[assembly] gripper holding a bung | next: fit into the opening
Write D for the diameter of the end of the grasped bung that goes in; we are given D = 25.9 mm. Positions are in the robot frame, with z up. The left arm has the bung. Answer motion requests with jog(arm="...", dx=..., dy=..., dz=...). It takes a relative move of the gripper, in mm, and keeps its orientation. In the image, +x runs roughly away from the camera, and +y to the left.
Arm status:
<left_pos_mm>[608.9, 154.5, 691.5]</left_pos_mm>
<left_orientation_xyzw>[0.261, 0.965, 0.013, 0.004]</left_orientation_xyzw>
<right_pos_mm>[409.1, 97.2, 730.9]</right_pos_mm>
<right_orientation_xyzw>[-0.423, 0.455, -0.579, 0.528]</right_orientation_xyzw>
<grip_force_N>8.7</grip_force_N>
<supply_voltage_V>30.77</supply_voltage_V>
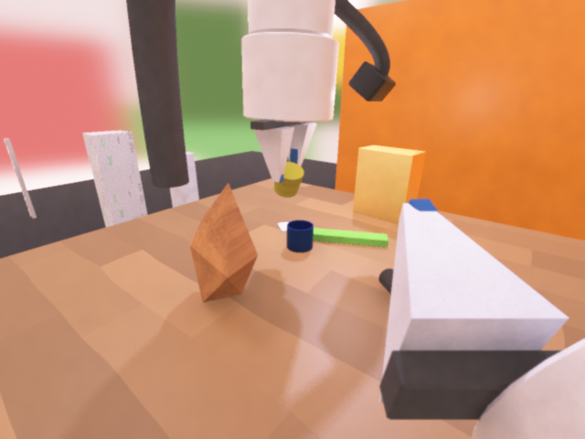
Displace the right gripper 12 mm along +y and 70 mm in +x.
jog(arm="right", dx=70.0, dy=12.0, dz=0.0)
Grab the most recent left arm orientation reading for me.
[0.261, 0.965, 0.013, 0.004]
